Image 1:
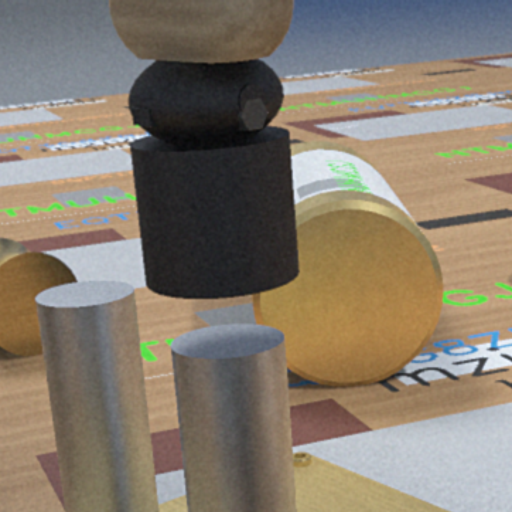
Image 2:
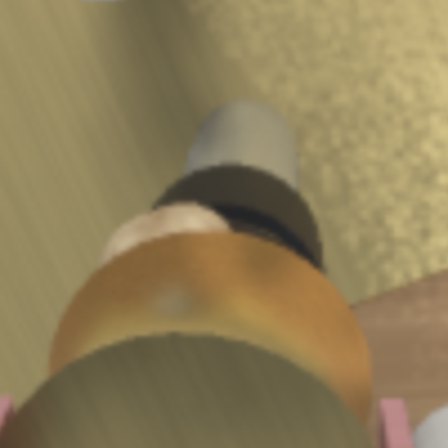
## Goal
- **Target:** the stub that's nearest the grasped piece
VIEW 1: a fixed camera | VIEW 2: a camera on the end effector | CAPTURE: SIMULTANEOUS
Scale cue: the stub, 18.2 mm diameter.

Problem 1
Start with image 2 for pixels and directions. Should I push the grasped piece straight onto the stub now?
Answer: Yes. It's lined up and straight, so slide it straight on.
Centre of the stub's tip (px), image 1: (227, 340)
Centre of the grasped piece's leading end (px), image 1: (222, 278)
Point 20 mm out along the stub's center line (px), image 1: (216, 215)
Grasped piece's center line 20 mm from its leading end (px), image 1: (211, 149)
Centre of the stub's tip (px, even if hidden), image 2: (233, 232)
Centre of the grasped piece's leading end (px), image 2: (231, 252)
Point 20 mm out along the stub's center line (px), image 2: (227, 274)
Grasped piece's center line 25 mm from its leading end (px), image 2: (221, 312)
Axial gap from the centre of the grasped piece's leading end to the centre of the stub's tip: 10.1 mm
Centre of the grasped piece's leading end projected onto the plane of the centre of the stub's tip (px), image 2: (234, 232)
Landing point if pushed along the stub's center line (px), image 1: (228, 340)
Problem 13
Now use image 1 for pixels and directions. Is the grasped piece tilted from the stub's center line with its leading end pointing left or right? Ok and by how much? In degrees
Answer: 0°
